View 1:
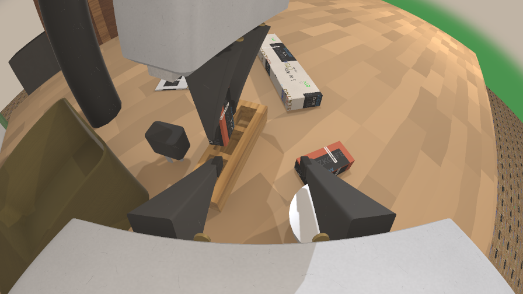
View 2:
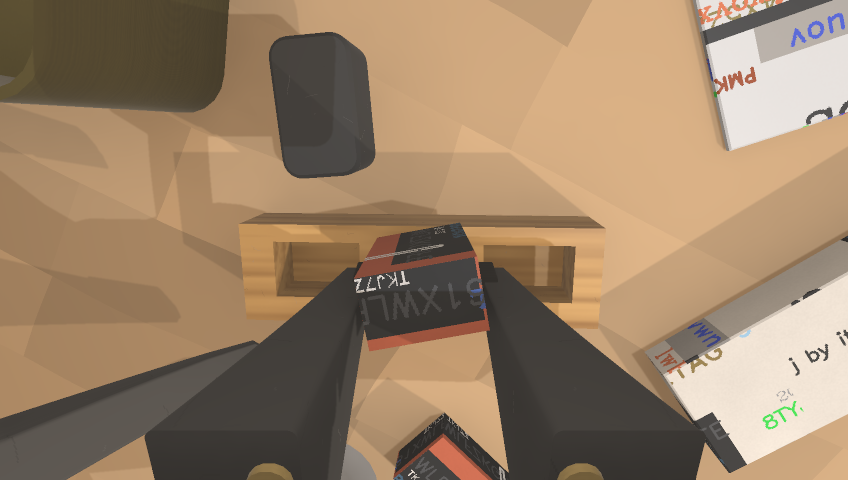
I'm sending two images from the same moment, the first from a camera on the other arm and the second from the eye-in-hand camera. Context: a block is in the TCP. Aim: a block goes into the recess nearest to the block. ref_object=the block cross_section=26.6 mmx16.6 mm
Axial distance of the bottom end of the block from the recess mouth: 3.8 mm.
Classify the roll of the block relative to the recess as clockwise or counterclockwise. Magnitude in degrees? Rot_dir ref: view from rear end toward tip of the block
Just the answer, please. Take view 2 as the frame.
Counterclockwise, 10°
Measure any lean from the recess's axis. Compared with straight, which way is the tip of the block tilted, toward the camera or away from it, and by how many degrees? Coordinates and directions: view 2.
Away from the camera, 4°
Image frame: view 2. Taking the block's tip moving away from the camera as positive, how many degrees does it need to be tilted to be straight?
-4°
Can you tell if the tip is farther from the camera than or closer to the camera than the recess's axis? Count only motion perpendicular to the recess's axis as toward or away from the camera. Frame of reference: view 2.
Closer
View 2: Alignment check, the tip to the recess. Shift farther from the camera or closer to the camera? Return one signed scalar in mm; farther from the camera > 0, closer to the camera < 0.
7
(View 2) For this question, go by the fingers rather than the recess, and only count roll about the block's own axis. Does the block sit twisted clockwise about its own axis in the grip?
No
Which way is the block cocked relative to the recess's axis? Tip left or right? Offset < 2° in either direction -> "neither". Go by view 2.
Left
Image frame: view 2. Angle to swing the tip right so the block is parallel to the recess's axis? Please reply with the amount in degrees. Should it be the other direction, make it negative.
3
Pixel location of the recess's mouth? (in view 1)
[228, 140]
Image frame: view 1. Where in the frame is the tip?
[222, 135]
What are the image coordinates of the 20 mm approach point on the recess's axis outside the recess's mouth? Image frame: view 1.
[226, 126]
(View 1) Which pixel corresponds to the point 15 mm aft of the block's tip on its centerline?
[220, 123]
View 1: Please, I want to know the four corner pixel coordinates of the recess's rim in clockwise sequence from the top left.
[226, 127], [244, 132], [231, 155], [212, 149]
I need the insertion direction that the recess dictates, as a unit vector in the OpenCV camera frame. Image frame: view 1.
[-0.01, 0.60, 0.80]
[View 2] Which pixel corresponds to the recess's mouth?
[420, 272]
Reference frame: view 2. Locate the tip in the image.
[423, 255]
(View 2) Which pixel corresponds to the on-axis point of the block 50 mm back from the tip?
[422, 301]
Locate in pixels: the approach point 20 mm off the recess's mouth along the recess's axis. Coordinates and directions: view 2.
[415, 291]
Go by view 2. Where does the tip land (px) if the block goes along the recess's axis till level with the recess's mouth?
[424, 252]
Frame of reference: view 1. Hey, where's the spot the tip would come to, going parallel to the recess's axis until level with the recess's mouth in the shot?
[222, 137]
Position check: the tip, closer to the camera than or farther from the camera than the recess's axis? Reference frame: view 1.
Farther
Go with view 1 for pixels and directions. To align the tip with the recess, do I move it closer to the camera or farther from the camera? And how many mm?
Closer, 5 mm
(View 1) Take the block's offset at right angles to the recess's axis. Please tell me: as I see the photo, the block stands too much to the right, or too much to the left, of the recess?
Too much to the left
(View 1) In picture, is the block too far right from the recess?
No
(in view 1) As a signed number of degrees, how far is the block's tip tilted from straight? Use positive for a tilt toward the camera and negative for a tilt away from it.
+5°
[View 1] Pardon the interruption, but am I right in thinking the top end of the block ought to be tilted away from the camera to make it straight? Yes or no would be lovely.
No
